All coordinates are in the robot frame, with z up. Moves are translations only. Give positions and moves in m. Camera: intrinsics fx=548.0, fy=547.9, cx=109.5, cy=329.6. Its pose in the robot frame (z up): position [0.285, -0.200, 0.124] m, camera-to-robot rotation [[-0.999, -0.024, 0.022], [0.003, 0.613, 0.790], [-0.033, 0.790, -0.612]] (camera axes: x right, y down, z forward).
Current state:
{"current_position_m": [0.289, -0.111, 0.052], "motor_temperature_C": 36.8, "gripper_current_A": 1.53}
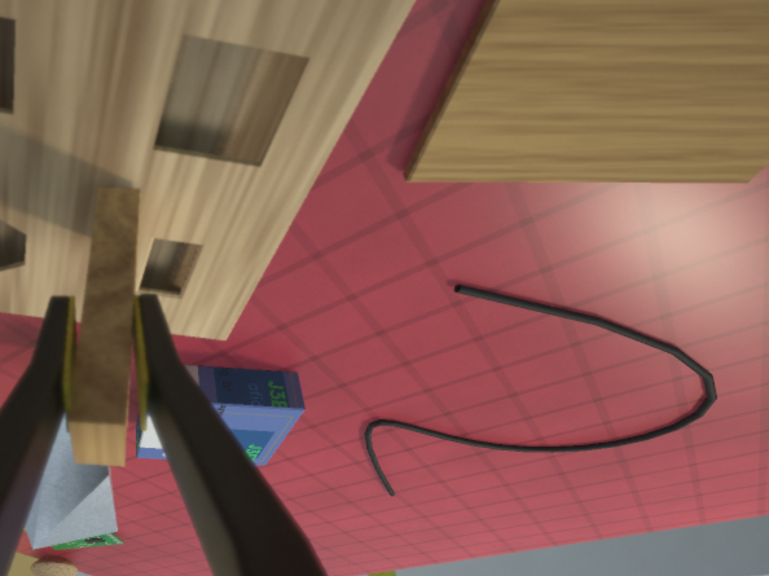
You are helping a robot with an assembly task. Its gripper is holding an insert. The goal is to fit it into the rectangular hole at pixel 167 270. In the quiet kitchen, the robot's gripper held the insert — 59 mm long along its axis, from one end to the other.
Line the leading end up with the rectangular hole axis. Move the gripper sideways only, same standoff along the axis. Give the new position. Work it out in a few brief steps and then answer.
Now at [0.289, -0.111, 0.052]
Move by [-0.013, 0.019, 0.000]
x: 0.289 - 0.013 = 0.276
y: -0.111 + 0.019 = -0.092
z: 0.052 + 0.000 = 0.052
Final answer: [0.276, -0.092, 0.052]
